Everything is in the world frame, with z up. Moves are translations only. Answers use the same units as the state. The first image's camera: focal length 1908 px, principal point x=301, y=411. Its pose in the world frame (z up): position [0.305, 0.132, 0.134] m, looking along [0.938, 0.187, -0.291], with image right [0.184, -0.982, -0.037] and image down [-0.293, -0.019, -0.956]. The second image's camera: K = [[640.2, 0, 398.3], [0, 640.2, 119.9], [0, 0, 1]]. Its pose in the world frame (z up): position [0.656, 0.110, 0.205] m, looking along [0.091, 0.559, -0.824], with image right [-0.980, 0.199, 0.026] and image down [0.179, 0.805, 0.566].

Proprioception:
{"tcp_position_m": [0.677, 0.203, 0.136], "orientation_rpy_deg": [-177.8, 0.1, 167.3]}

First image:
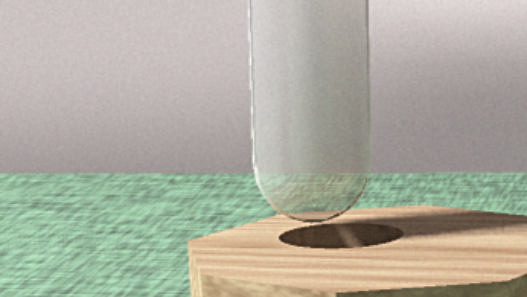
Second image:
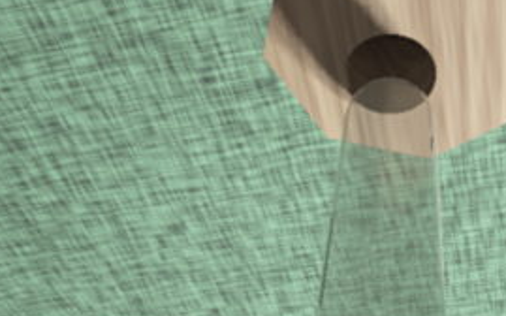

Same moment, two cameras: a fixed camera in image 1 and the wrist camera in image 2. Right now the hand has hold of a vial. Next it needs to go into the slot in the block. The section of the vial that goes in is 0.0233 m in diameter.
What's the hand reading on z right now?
0.136 m
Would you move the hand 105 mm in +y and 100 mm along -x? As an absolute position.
[0.577, 0.308, 0.136]
